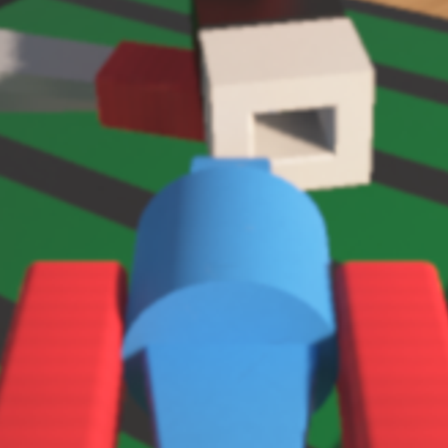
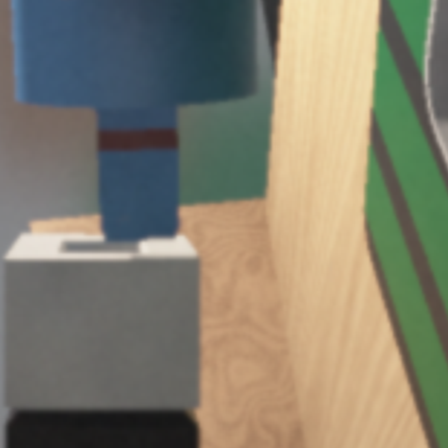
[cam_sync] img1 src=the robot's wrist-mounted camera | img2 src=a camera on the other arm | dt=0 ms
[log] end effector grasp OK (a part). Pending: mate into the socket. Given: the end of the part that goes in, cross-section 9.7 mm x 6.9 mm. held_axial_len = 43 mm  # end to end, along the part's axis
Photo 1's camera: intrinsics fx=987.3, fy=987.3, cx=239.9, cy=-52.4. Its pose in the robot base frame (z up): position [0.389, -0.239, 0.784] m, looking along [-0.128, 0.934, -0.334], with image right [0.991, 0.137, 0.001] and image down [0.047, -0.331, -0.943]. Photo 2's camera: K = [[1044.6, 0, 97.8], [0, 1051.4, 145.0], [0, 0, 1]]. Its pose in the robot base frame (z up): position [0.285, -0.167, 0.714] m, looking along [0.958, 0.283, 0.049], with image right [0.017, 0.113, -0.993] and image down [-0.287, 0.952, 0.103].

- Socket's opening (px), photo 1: (293, 136)
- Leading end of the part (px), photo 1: (231, 176)
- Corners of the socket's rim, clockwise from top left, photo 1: (252, 115), (333, 107), (332, 156), (253, 164)
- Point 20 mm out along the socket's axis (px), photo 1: (326, 246)
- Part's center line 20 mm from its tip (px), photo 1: (231, 292)
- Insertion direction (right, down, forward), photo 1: [-0.13, -0.43, 0.89]
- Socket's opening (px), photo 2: (102, 245)
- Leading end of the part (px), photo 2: (140, 229)
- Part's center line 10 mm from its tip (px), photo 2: (137, 118)
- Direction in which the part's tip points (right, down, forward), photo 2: [0.03, 0.99, 0.15]
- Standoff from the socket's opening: 2 mm
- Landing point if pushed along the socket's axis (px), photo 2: (140, 256)
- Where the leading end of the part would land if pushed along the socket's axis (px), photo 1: (229, 164)

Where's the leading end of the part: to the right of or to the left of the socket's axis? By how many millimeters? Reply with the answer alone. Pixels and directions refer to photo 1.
9 mm left

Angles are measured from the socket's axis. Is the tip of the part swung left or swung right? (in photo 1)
It's swung right.

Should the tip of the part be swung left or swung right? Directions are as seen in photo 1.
It should be swung left.

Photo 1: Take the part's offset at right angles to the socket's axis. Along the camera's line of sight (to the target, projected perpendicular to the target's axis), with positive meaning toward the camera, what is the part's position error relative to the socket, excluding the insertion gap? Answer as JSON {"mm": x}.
{"mm": -2}

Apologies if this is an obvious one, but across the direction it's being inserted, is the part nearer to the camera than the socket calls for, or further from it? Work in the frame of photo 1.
further

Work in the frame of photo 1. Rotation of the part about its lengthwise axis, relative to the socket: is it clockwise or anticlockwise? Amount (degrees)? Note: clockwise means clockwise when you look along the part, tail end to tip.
2.0 degrees clockwise

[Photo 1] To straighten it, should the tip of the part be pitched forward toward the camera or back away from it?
The tip should be pitched forward toward the camera.

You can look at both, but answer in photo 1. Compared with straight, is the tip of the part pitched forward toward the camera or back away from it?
The tip is pitched back away from the camera.

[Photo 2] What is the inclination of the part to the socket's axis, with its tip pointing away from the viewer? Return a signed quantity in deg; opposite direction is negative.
+7.3

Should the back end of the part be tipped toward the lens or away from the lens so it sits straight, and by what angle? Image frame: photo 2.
Away from the lens, 7.3°
